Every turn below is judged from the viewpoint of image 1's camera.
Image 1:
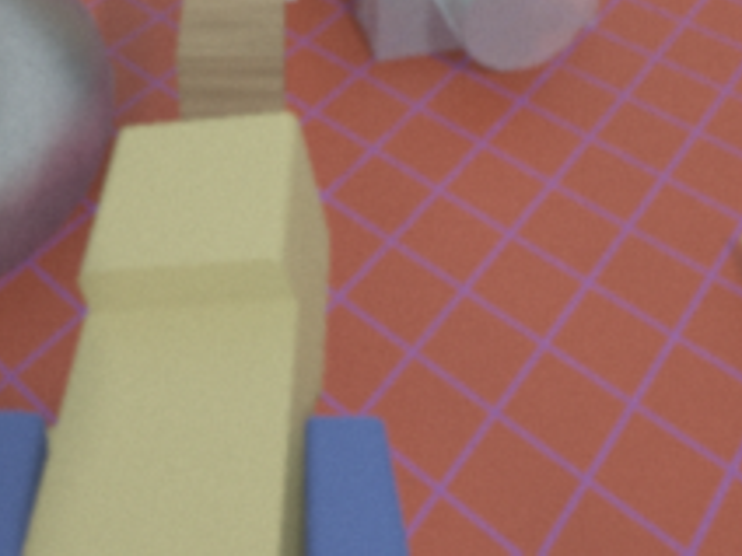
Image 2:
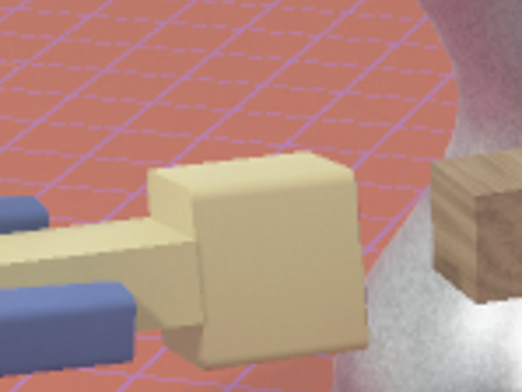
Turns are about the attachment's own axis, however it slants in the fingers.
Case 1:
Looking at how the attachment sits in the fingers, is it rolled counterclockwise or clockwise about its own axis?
Counterclockwise

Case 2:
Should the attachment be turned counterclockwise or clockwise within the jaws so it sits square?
Clockwise
